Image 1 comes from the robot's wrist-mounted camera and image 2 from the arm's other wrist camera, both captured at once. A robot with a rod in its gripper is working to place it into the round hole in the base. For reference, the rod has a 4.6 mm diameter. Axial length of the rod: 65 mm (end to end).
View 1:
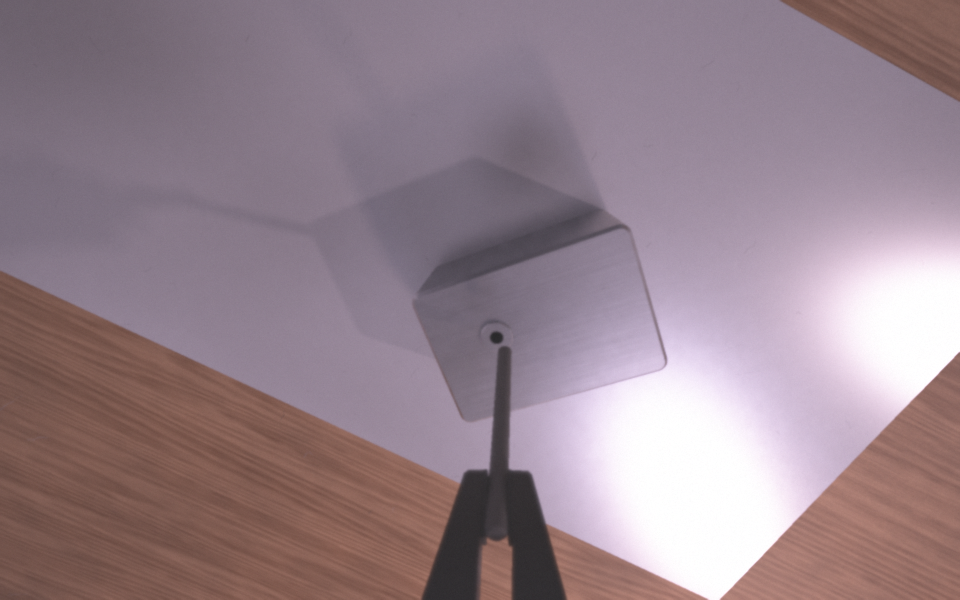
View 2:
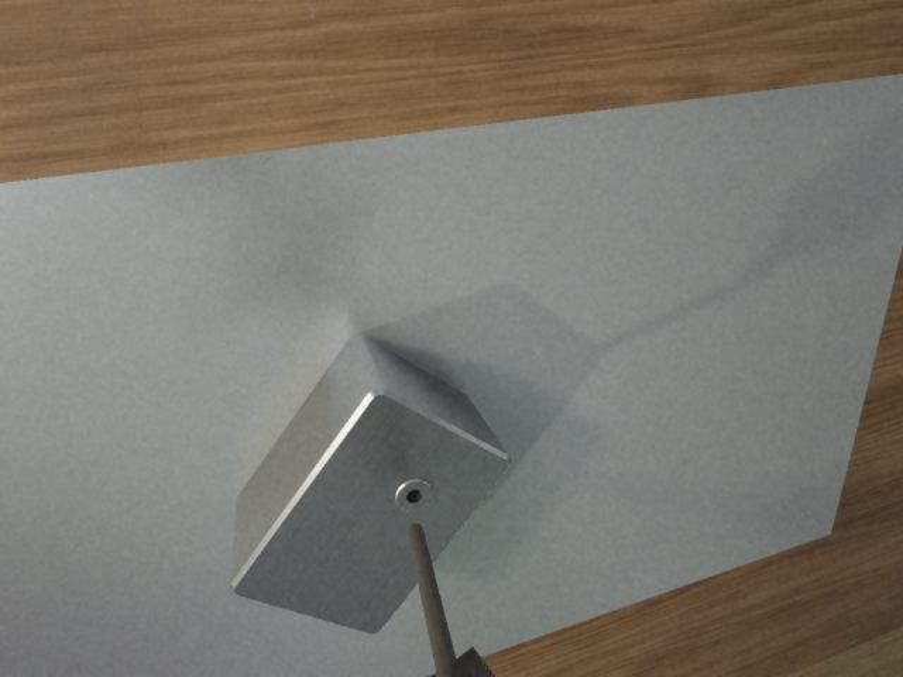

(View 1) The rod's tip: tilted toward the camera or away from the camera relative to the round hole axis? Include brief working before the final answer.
If it were straight, the rod would be seen about 25° from end-on
It's seen about 34° from end-on
Its tail end leans 34 - 25 = 9° away from the camera, so its tip points toward the camera
=> toward
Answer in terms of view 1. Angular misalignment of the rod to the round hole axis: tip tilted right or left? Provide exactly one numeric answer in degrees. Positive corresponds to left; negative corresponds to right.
2
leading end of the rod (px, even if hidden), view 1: (504, 350)
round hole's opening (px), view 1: (496, 337)
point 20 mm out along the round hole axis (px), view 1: (493, 363)
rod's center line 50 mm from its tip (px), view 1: (498, 475)
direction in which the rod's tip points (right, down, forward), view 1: [0.08, -0.47, 0.88]
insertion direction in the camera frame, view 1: [0.09, -0.31, 0.95]
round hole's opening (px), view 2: (414, 496)
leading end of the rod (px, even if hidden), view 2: (414, 529)
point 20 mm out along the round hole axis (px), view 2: (431, 542)
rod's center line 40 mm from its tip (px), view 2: (439, 634)
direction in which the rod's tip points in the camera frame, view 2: [-0.19, -0.26, 0.95]
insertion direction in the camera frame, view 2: [-0.29, -0.38, 0.88]
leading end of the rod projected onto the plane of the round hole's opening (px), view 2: (406, 503)
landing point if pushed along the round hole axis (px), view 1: (506, 336)
